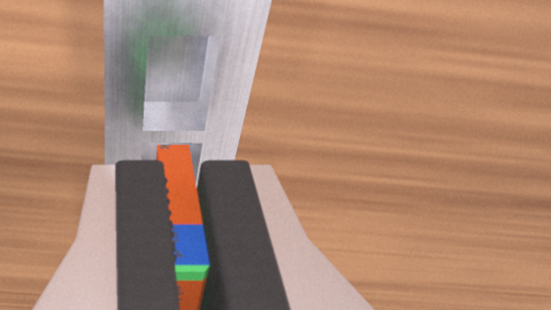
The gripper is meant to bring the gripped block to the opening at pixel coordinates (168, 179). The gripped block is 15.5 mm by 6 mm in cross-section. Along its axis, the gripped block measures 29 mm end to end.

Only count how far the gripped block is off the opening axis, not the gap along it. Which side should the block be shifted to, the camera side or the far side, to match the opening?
The far side, 14.4 mm.
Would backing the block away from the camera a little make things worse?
No
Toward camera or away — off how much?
14.4 mm toward the camera.
